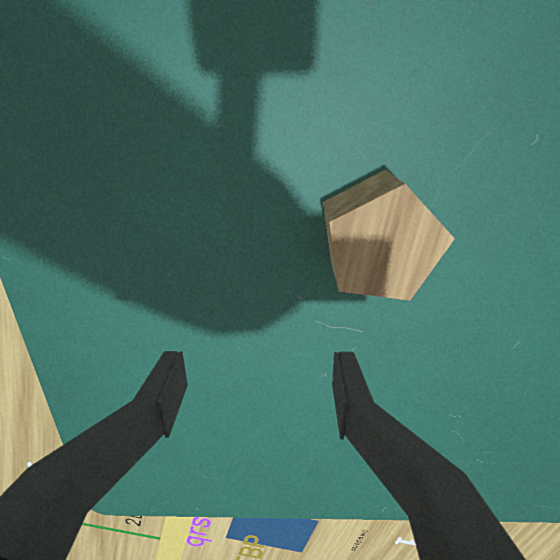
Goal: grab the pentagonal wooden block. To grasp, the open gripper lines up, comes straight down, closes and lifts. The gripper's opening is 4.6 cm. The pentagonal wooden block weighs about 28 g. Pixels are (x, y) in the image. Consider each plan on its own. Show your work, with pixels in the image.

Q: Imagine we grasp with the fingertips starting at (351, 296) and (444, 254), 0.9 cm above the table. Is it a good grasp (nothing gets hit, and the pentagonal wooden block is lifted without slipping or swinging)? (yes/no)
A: Way in: clear.
The fingers overlap it by 2.1 cm from their tips.
They only catch its edge, so the first finger pushes it aside.
Answer: no

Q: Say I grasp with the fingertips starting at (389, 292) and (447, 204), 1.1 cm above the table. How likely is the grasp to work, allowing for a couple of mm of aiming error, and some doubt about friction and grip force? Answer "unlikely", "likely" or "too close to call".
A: Way in: clear.
The fingers overlap it by 1.9 cm from their tips.
Width at the pads: 3.3 cm
Once gripped, the pads press on it about 20° from head-on.
Weight: about 28 g
Center of mass: (378, 236), 1.9 cm horizontally from the middle of where it's gripped
The pads can hold that.
Answer: likely
